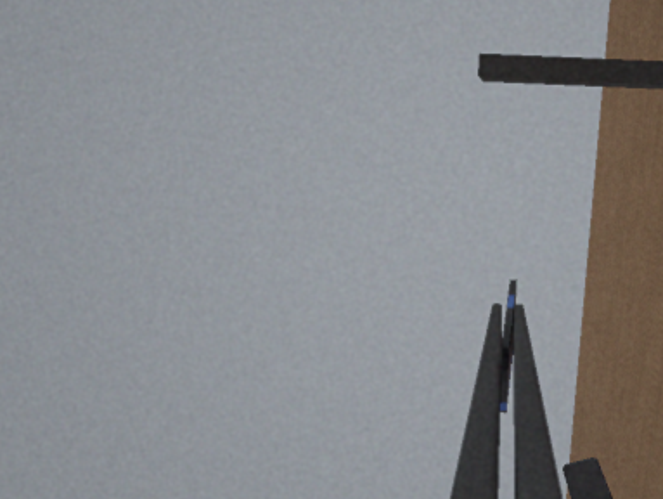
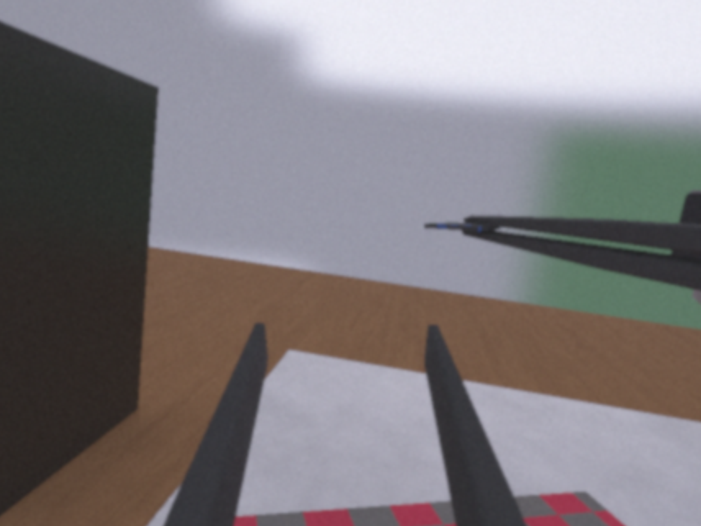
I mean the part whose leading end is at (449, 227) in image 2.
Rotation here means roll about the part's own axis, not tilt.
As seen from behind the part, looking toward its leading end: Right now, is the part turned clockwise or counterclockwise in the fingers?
Clockwise
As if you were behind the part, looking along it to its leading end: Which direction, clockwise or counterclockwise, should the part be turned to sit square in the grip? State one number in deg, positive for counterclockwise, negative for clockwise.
+5
